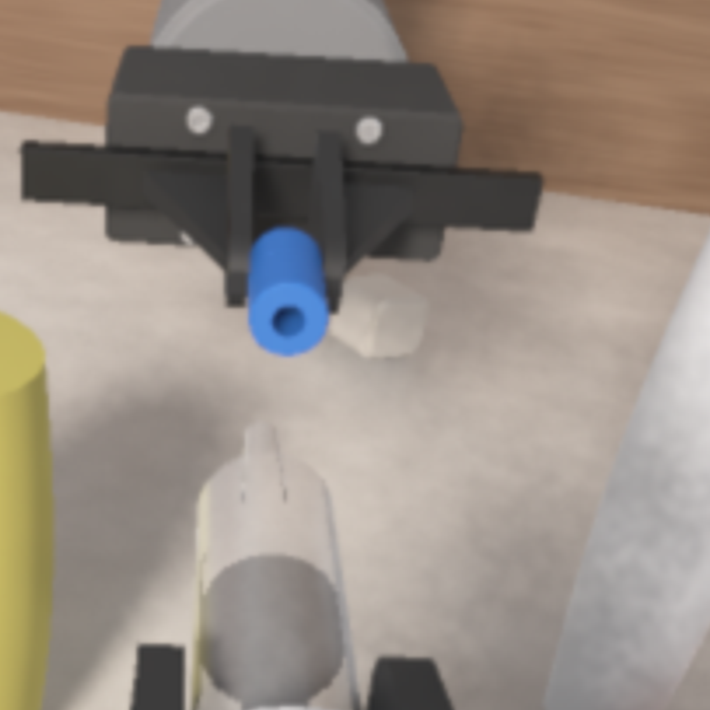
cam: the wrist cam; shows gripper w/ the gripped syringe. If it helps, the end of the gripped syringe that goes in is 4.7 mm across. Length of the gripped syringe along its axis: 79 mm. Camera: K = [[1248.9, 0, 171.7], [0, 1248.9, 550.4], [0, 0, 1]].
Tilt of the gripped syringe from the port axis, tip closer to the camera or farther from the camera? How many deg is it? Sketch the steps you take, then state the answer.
If it were straight, the gripped syringe would be seen about 30° from end-on
It's seen about 28° from end-on
Its back end leans 30 - 28 = 2° closer to the camera, so its tip points farther from the camera
=> Farther, 2 degrees
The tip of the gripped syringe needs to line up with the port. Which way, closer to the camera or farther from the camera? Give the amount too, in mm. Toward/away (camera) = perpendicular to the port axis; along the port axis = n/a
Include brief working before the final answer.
Tip at (261, 436), port at (288, 321)
Gap along the axis ≈ 62.5 mm
Pushed straight in, it lands at (256, 233)
Its miss has a component of 90.3 px closer to the camera
Scale that way ≈ 6.05 px/mm
Offset = 90.3 / 6.05 = 14.9 mm
=> Farther, 14.9 mm
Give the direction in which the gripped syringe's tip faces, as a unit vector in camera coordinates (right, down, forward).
[0.04, -0.54, 0.84]
